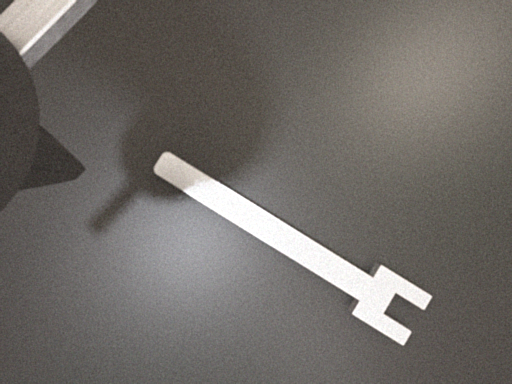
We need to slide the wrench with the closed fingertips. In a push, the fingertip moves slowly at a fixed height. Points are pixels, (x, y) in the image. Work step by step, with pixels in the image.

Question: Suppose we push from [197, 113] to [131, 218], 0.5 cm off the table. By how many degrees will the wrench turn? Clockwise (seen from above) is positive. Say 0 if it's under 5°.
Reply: Center of mass: [297, 246]
Looking along the push, its line passes 10.1 cm right of the center of mass.
Pushing on the right turns it counterclockwise.
Answer: -22
